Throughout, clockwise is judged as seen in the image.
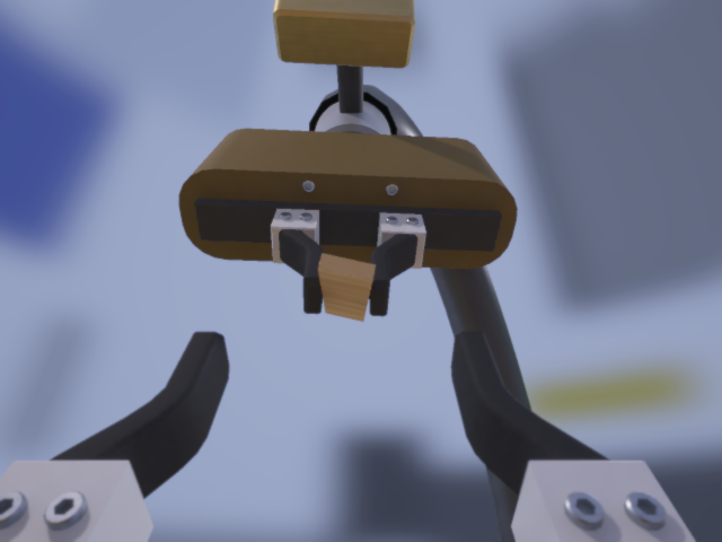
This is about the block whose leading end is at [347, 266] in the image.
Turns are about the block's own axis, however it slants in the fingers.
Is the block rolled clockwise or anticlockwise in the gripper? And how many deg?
clockwise, 11°
